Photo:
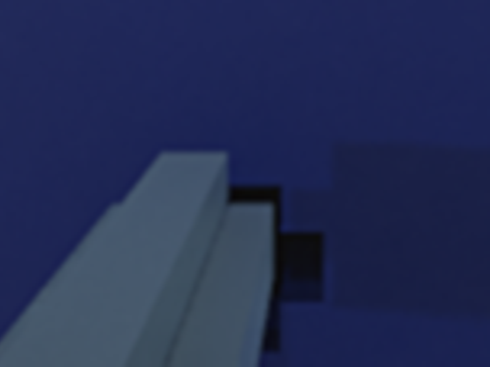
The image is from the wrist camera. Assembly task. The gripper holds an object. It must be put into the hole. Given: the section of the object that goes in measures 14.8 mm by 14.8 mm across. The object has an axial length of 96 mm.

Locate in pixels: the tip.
(192, 240)
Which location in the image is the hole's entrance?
(249, 267)
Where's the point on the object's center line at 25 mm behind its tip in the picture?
(150, 331)
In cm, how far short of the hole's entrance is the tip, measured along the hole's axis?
Can't tell exactly when looking along the axis: roughly 0.60 to 2.00 cm. A look from the side would settle it.
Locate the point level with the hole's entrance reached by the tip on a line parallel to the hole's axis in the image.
(205, 212)
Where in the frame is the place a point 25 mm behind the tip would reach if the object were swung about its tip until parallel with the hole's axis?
(150, 331)
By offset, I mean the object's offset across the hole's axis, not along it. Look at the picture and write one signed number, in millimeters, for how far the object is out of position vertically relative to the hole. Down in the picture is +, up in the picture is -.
-4.9 mm
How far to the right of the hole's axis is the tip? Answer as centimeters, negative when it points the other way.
-0.46
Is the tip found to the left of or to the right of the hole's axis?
left
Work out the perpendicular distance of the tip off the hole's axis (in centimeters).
0.67 cm
